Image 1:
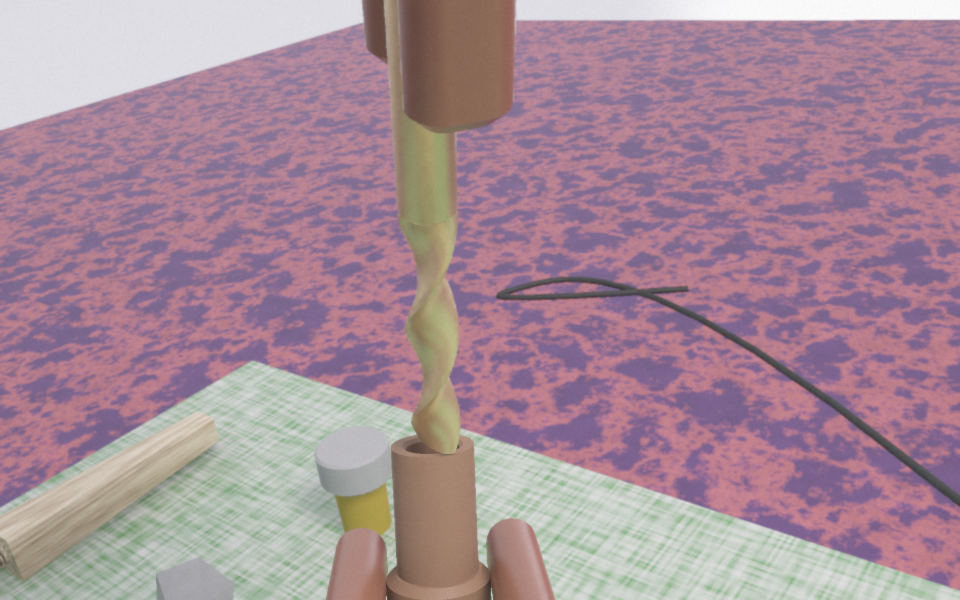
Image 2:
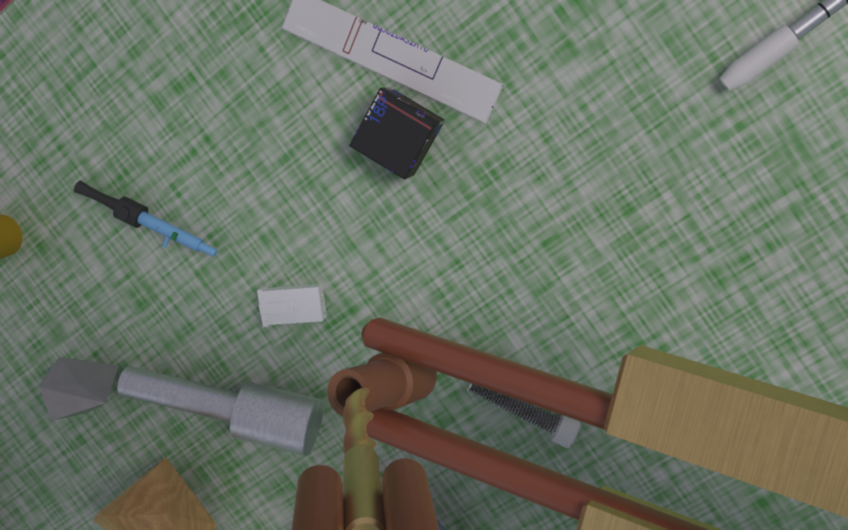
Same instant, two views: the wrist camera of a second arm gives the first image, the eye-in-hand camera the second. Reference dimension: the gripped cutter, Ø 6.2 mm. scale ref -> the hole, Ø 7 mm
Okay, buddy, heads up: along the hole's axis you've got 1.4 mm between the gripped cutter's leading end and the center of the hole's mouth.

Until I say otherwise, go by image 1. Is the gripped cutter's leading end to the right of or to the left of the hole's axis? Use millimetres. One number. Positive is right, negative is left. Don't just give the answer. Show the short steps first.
Leading end at (436, 440), hole at (432, 444)
Gap along the axis ≈ 1.4 mm
Pushed straight in, it lands at (436, 451)
Its miss has a component of 4.1 px right
Scale that way ≈ 7.82 px/mm
Offset = 4.1 / 7.82 = 0.5 mm
Final answer: +0.5
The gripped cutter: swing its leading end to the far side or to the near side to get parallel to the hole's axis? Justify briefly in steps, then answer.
If it were straight, the gripped cutter would be seen about 74° from end-on
It's seen about 41° from end-on
Its rear end leans 74 - 41 = 33° to the near side, so its leading end points to the far side
Final answer: near side
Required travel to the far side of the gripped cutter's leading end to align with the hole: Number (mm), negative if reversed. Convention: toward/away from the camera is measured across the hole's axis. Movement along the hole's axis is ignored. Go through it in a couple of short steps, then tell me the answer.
Image 1: leading end at (436, 440), hole at (432, 444)
Image 2: leading end at (357, 397), hole at (348, 393)
Let g be the gap along the axis, d the offset away from image 1's camera, and s the offset to the right in image 1
s ≈ 0.5 mm
In image 1 it looks 0.4 mm out along the axis: 0.96 g + 0.29 d = 0.4
In image 2 it looks 1.3 mm across the axis (down is positive): -0.56 d - 0.83 s = 1.3
Solving: g = 1.3 mm, d = -3.1 mm
Final answer: +3.1
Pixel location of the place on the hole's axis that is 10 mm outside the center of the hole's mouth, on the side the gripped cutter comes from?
(429, 369)
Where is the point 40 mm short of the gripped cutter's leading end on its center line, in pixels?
(425, 171)
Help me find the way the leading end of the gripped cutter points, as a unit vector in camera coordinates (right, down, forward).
[0.00, 0.76, 0.65]
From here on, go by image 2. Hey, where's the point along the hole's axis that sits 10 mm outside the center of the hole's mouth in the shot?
(323, 401)
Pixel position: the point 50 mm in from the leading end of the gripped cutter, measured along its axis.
(362, 497)
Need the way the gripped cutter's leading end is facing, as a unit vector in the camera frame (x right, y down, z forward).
[-0.10, -0.16, 0.98]
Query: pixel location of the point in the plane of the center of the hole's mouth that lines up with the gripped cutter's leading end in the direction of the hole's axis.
(360, 396)
